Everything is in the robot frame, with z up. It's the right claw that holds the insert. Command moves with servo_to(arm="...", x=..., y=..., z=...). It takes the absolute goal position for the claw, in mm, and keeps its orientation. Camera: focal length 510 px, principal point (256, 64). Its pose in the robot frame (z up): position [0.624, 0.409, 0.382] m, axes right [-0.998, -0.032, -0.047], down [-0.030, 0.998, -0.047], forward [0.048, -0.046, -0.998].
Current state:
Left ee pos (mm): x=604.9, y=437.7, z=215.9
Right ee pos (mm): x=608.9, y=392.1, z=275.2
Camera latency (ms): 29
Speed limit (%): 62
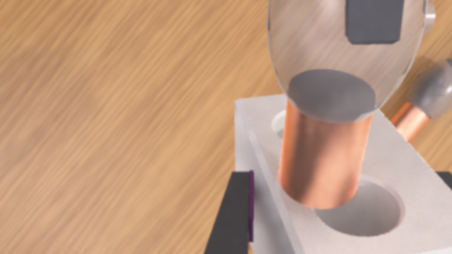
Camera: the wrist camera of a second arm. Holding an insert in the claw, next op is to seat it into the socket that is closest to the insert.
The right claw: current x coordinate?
608.9
